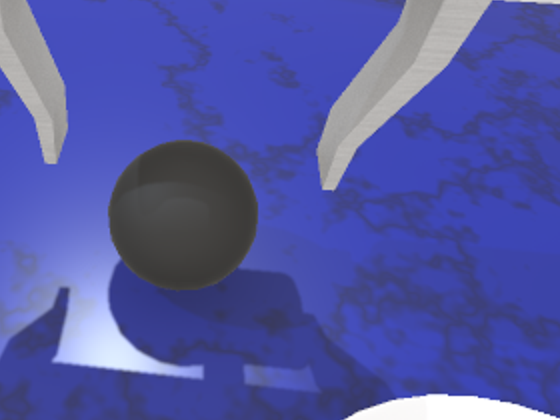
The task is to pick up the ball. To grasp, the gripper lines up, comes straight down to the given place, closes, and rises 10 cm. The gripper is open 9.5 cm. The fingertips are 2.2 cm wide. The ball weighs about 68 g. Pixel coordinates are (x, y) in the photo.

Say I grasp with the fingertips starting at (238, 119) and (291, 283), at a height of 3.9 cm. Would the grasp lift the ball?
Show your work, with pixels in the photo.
Way in: clear.
The fingers overlap it by 1.2 cm from their tips.
They only catch its edge, so the first finger pushes it aside.
Answer: No
